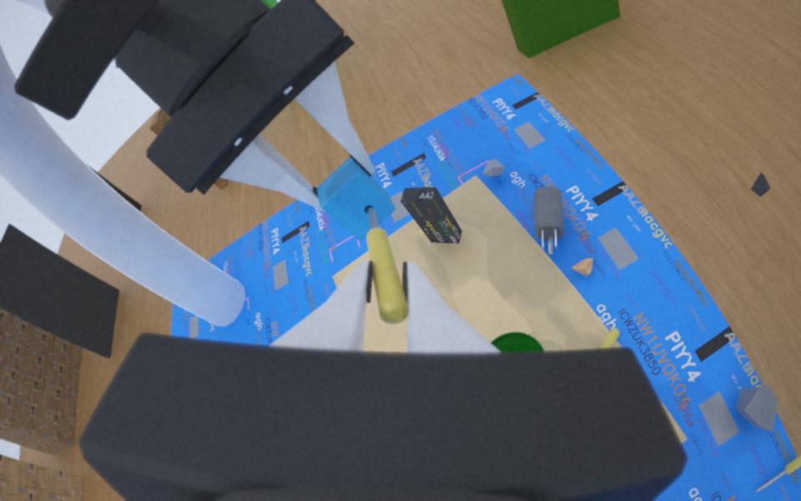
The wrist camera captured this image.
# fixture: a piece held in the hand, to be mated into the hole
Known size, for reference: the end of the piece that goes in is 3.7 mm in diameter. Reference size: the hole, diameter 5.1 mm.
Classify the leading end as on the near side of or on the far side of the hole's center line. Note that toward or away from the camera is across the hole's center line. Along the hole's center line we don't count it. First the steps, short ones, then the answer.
Leading end at (370, 208), hole at (369, 209)
Gap along the axis ≈ 2.8 mm
Pushed straight in, it lands at (369, 205)
Its miss has a component of 3.7 px to the near side
Scale that way ≈ 1.72 px/mm
Offset = 3.7 / 1.72 = 2.2 mm
Answer: Near side
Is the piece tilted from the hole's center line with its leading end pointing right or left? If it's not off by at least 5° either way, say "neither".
neither
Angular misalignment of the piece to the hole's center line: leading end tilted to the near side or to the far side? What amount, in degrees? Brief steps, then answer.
If it were straight, the piece would be seen about 28° from end-on
It's seen about 21° from end-on
Its back end leans 28 - 21 = 7° to the near side, so its leading end points to the far side
Answer: Far side, 7°
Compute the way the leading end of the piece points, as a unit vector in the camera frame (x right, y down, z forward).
[-0.15, -0.45, 0.88]
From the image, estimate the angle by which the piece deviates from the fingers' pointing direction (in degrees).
9°
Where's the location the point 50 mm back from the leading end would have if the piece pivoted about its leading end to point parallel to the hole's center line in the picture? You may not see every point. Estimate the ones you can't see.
(392, 263)
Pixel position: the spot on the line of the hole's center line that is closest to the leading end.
(369, 212)
